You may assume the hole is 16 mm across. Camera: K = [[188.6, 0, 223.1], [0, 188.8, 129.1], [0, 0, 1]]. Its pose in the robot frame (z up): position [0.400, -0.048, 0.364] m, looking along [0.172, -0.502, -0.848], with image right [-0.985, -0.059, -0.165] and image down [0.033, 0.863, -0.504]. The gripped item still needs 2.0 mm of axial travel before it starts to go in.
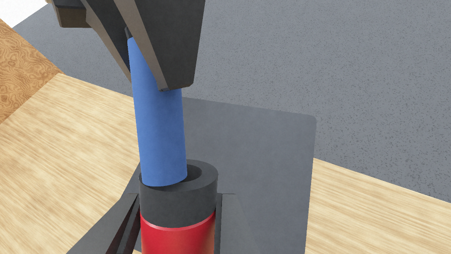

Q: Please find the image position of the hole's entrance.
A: (180, 172)
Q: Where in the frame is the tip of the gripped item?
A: (165, 176)
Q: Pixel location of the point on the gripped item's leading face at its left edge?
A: (142, 179)
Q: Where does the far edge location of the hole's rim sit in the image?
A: (179, 164)
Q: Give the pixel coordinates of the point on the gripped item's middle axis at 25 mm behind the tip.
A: (158, 96)
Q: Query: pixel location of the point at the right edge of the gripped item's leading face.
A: (187, 174)
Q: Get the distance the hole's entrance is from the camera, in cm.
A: 7.2 cm
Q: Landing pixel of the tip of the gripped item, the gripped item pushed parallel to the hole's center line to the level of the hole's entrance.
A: (165, 182)
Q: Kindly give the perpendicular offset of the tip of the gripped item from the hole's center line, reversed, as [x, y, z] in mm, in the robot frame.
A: [-1.3, -5.7, -6.8]
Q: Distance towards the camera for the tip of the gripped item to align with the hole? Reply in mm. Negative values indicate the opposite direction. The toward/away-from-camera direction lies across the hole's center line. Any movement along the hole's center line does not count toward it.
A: -7.5
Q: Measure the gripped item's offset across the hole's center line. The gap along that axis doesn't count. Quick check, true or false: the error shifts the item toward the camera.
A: True
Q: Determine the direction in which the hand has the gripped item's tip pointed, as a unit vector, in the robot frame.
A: [0.02, 0.78, -0.63]
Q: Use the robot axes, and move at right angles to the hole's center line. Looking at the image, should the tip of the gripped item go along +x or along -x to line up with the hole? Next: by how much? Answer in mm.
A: -x, 1.3 mm
